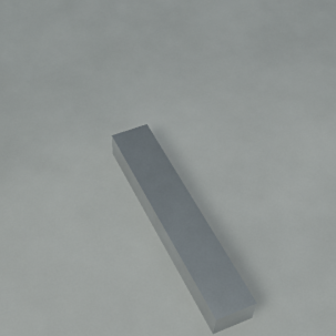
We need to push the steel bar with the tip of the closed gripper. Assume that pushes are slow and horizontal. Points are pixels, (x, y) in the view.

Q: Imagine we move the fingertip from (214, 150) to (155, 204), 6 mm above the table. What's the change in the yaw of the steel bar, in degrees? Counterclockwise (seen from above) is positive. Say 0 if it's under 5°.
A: 25
